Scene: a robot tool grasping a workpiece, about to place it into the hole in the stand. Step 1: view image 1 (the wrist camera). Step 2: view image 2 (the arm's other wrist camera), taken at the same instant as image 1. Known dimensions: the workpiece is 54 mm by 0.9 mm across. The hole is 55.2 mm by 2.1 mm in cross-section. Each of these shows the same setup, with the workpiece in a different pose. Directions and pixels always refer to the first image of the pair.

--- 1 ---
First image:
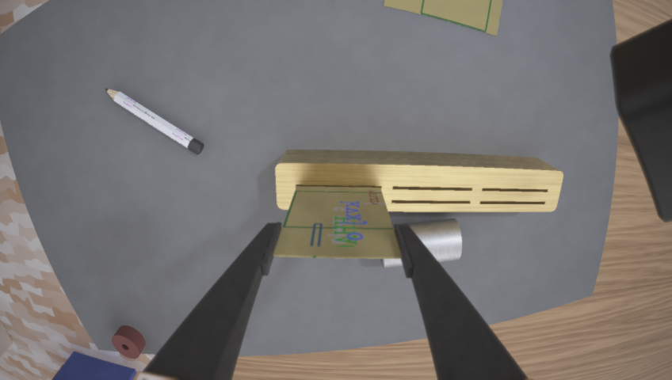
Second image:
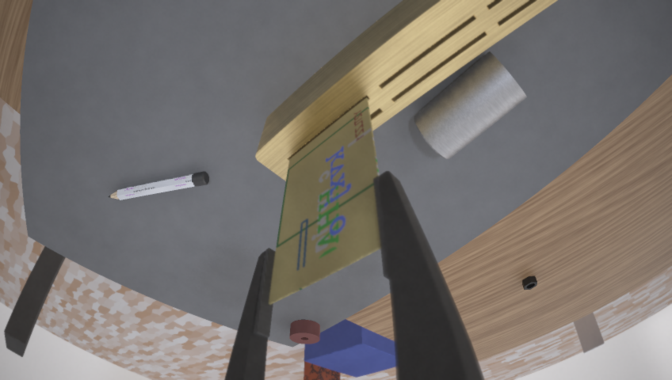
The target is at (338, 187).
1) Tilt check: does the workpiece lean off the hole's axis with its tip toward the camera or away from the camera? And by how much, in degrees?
0°

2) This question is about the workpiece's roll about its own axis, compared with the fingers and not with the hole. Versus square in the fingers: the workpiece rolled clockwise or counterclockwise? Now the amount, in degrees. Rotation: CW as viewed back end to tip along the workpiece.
0°

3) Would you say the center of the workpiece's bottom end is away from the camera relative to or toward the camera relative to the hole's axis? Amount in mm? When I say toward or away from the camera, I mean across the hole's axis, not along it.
0.0 mm

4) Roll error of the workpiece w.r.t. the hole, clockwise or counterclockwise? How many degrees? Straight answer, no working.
0°

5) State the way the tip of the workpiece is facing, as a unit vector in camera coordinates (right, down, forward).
[0.01, -0.35, 0.94]

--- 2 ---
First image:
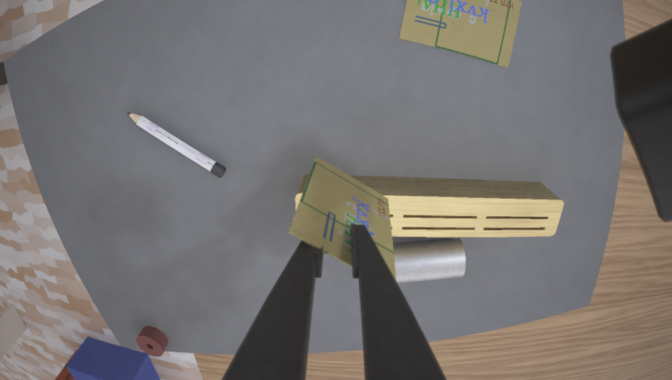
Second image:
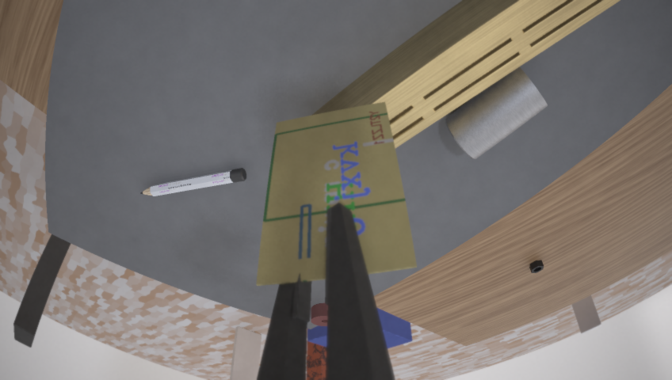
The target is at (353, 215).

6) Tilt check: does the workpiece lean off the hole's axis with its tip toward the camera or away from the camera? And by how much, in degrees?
toward, 3°

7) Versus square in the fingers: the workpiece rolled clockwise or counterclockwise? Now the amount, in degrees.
clockwise, 31°

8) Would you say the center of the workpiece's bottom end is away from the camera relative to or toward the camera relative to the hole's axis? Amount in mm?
toward, 31.6 mm

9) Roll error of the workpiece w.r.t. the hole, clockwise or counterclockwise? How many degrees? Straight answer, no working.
clockwise, 31°

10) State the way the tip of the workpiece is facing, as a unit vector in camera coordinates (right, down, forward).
[0.08, -0.44, 0.89]

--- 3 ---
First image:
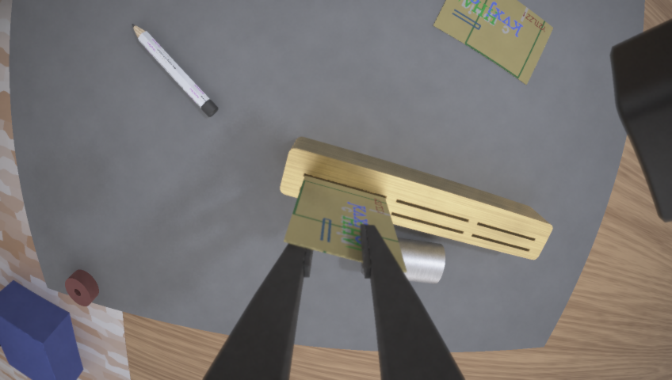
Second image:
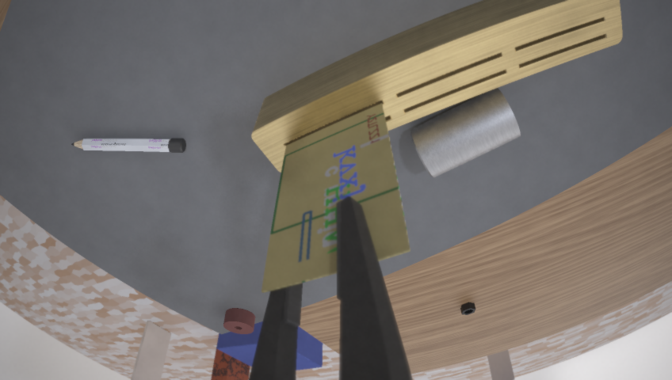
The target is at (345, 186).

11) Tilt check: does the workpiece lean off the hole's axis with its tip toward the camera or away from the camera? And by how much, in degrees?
0°

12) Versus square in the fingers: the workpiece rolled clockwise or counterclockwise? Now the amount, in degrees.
clockwise, 15°

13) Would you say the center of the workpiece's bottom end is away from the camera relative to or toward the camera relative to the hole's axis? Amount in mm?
away, 0.3 mm

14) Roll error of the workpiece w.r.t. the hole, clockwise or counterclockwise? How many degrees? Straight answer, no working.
0°

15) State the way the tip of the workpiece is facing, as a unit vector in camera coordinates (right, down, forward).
[0.02, -0.35, 0.94]

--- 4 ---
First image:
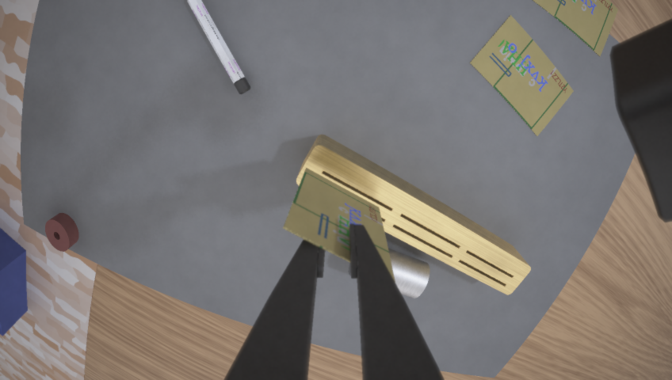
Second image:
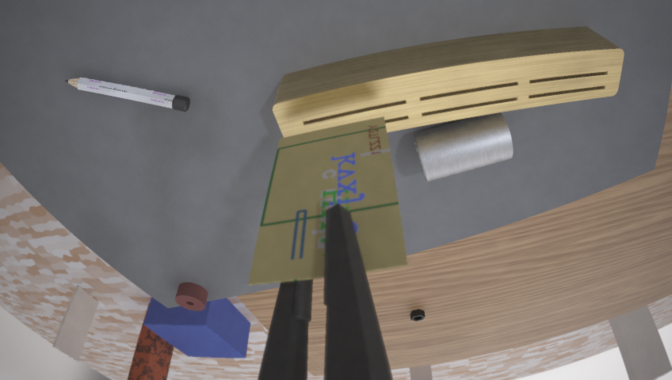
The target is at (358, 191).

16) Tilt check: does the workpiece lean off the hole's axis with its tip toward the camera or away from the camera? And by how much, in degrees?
away, 1°

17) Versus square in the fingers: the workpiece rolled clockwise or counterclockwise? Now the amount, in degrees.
clockwise, 29°

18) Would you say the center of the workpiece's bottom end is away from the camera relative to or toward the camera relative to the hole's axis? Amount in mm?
toward, 7.2 mm

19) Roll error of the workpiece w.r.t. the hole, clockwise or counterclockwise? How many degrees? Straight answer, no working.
0°

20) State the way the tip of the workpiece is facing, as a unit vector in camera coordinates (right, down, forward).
[0.03, -0.34, 0.94]

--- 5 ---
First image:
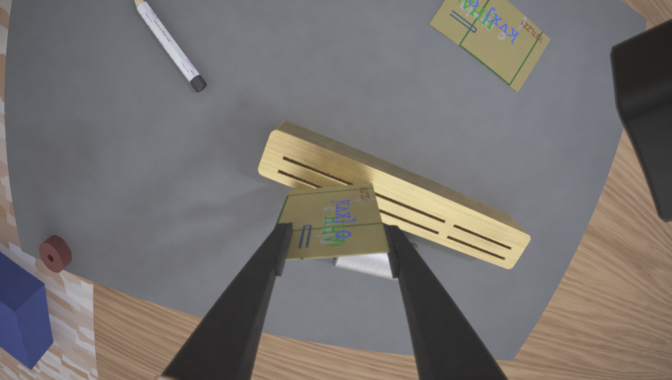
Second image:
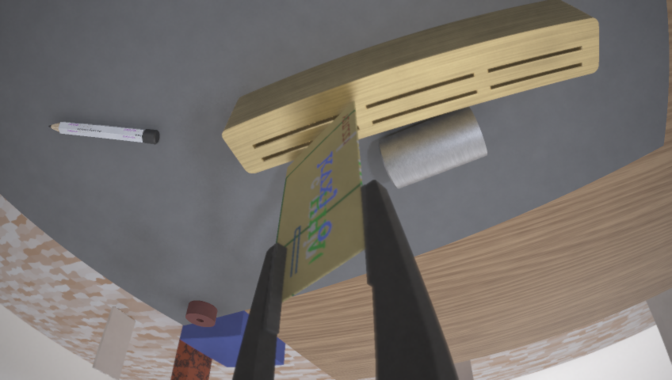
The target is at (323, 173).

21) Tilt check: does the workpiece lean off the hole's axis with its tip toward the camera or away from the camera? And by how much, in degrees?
0°

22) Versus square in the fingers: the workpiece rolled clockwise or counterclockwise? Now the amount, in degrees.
counterclockwise, 6°

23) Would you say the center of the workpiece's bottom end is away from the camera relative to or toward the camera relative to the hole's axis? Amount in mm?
away, 8.1 mm

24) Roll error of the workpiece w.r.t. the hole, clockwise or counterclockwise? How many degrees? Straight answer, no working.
counterclockwise, 28°

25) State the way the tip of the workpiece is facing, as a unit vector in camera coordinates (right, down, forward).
[0.01, -0.35, 0.94]
